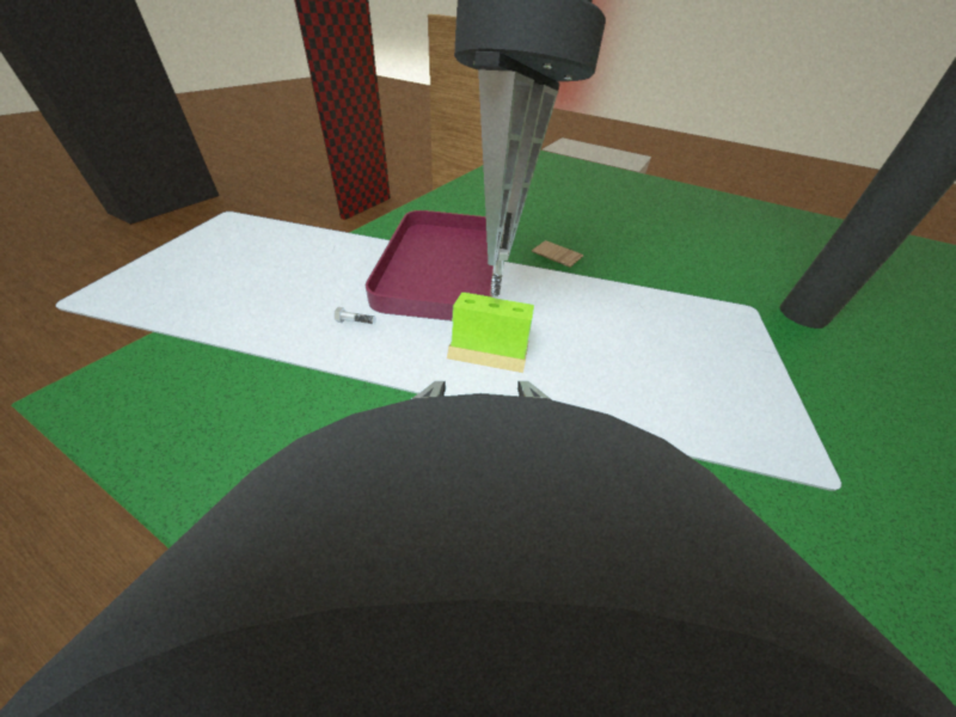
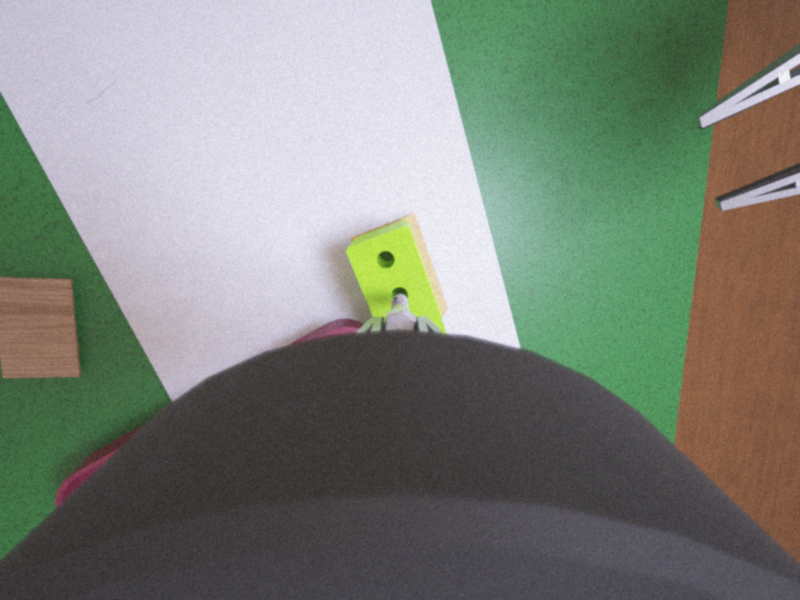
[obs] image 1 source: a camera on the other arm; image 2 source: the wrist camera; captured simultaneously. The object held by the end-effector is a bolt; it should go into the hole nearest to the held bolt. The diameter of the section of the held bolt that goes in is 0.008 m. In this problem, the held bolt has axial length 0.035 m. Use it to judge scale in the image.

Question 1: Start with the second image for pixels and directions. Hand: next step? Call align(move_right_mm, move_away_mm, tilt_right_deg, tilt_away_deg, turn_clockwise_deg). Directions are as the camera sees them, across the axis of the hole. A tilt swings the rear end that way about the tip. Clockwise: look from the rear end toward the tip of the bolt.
align(0.0, -0.3, 0, 0, 0)
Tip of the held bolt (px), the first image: [495, 294]
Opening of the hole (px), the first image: [493, 305]
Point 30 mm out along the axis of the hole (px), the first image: [498, 269]
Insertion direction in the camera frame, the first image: [-0.11, 0.84, 0.52]
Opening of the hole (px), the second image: [399, 295]
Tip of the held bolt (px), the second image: [399, 301]
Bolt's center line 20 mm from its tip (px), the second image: [399, 314]
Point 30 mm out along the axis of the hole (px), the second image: [399, 314]
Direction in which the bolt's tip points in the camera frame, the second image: [-0.01, -0.29, 0.96]
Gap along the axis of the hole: 9.4 mm
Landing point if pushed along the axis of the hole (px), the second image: [399, 296]
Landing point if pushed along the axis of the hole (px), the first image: [493, 305]
